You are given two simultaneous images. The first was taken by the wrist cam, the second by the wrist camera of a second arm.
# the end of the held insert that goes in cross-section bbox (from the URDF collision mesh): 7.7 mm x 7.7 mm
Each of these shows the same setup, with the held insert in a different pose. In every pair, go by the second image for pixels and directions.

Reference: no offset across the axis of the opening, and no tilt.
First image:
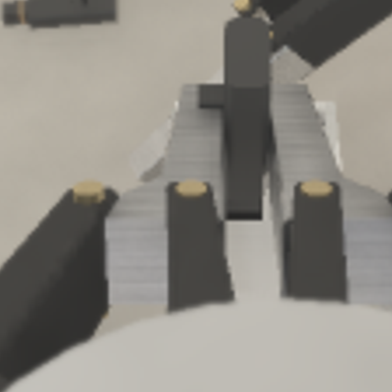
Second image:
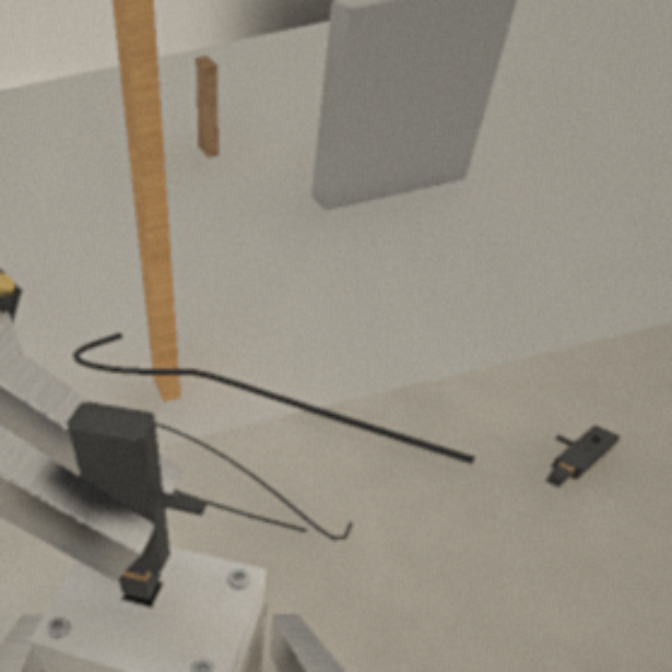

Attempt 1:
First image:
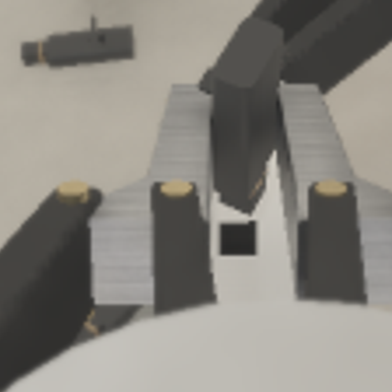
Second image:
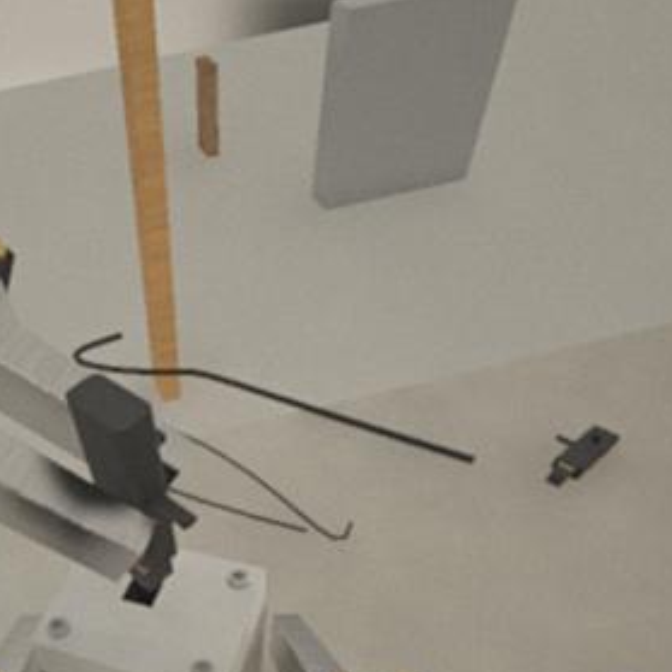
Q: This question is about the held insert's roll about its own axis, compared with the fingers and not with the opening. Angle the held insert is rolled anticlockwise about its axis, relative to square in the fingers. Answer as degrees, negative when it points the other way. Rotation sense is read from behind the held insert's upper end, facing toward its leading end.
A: -26
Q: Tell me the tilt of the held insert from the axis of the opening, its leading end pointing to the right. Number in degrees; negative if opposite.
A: 3
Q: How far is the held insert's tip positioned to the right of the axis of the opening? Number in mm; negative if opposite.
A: 2.8
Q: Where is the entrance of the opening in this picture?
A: (142, 590)

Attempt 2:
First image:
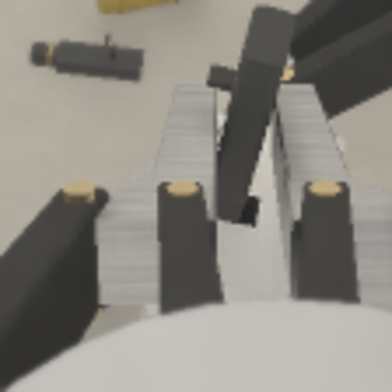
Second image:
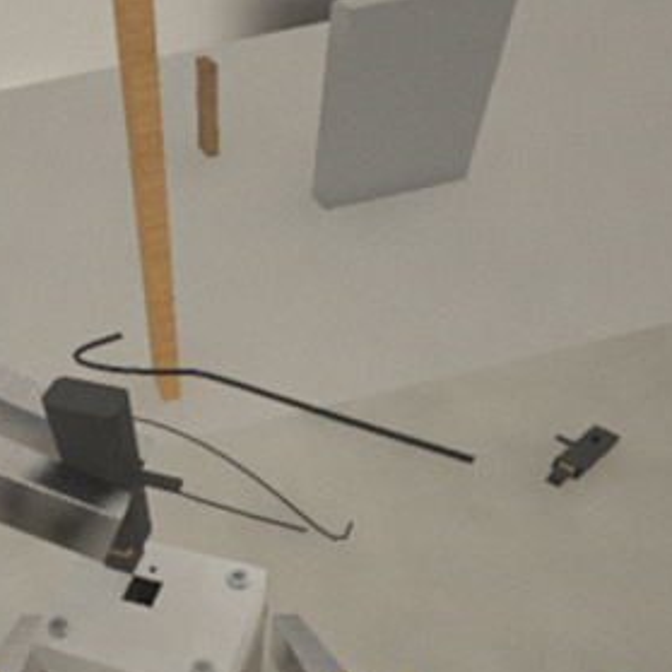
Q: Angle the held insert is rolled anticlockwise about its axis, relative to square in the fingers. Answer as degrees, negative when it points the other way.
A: -11
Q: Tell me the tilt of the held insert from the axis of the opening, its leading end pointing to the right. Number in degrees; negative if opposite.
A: 1
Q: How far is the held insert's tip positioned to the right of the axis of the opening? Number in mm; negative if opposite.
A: -2.7
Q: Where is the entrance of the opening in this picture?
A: (142, 590)

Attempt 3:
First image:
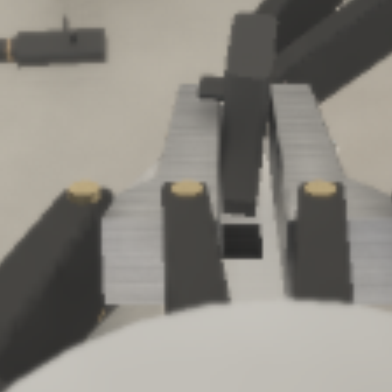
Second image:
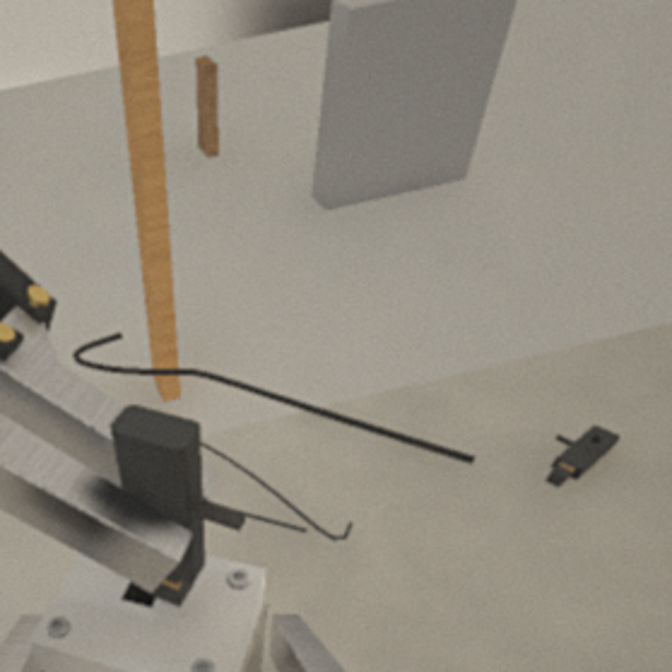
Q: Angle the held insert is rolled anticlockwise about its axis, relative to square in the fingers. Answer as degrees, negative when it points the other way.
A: -7
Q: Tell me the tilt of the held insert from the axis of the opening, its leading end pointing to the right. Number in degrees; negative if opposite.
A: 0
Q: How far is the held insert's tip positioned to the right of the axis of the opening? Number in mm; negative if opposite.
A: 7.6
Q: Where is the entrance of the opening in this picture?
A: (142, 590)

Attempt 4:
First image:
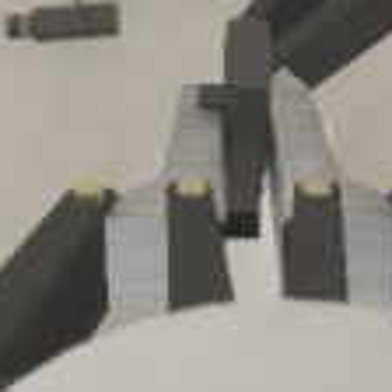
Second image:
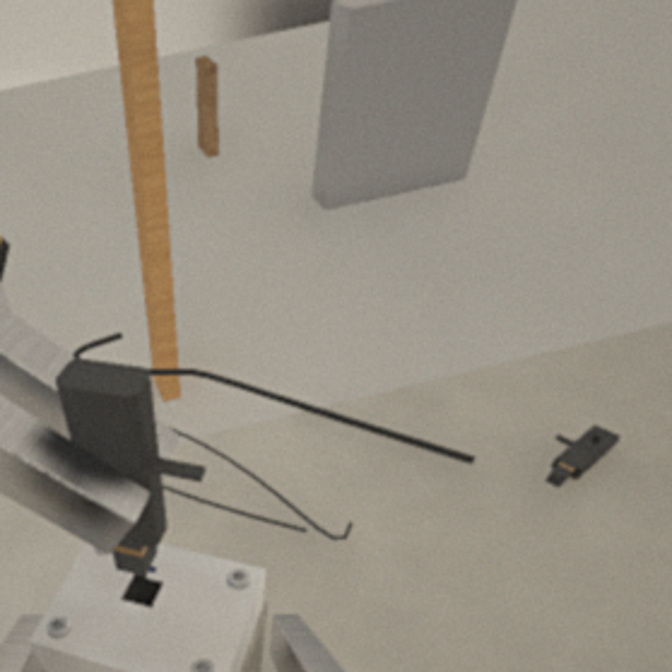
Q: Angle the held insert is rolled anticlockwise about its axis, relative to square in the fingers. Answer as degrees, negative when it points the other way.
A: 0
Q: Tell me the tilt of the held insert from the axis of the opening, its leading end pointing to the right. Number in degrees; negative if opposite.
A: 0
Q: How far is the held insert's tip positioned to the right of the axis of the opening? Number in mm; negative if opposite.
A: 0.0
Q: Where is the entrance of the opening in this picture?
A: (142, 590)
